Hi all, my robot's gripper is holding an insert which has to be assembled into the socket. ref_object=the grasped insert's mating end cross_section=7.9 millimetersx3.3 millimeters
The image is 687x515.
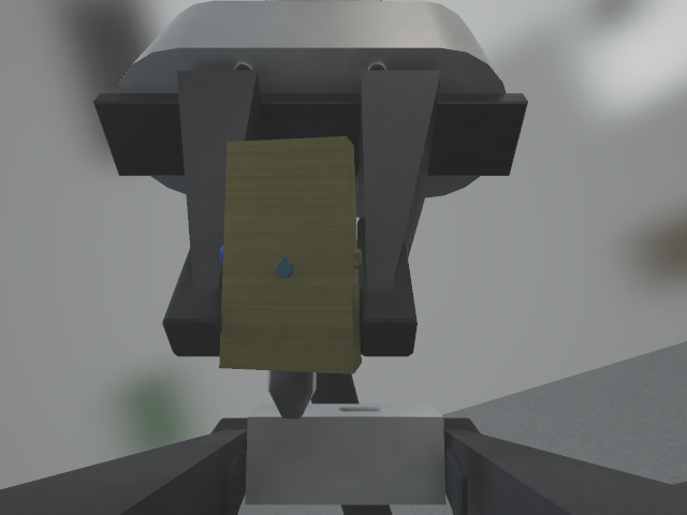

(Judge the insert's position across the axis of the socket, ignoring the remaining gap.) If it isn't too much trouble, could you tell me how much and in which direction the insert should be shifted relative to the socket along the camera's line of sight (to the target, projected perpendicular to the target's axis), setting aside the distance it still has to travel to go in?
19 mm away from the camera

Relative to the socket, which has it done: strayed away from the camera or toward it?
toward

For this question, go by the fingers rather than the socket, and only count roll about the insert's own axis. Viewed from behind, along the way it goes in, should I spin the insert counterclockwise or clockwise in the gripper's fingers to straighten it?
counterclockwise

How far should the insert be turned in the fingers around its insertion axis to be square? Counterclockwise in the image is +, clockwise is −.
11°

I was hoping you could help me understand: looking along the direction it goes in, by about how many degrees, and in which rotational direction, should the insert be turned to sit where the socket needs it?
11° counterclockwise

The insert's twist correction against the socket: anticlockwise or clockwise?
The twist correction is anticlockwise.

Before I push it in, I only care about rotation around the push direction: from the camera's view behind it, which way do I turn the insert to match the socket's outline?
Counterclockwise

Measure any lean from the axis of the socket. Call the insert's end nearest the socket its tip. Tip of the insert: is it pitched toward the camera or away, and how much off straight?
Away, 7°

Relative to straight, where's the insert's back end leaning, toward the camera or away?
It's leaning toward the camera.

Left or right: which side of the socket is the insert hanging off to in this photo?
left
